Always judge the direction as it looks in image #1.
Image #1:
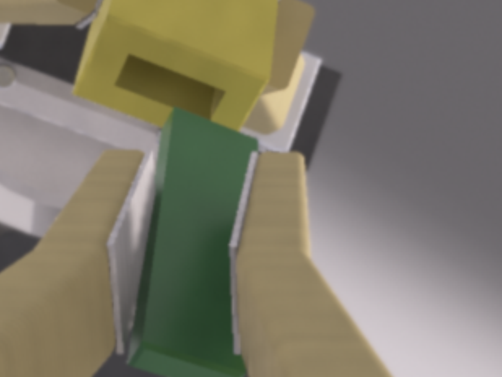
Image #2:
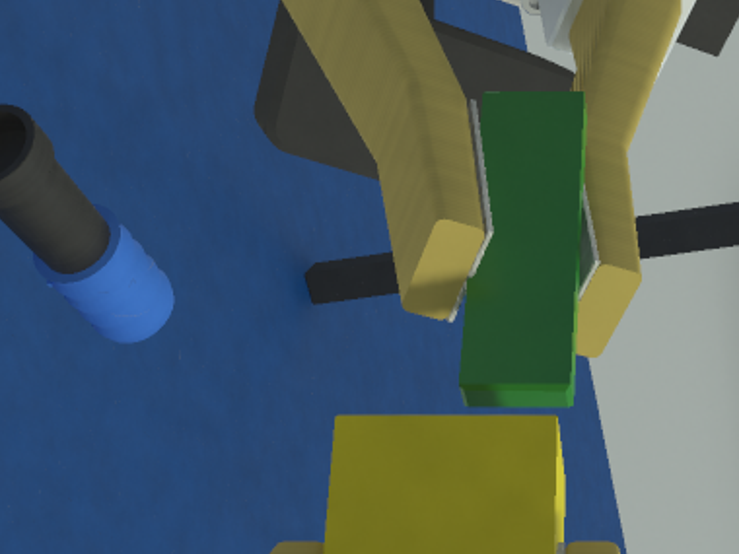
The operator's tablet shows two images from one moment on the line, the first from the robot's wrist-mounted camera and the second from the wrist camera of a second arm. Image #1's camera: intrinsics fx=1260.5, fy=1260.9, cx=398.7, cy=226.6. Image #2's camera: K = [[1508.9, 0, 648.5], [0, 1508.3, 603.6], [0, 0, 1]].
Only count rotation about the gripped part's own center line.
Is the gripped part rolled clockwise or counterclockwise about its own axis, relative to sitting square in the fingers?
clockwise
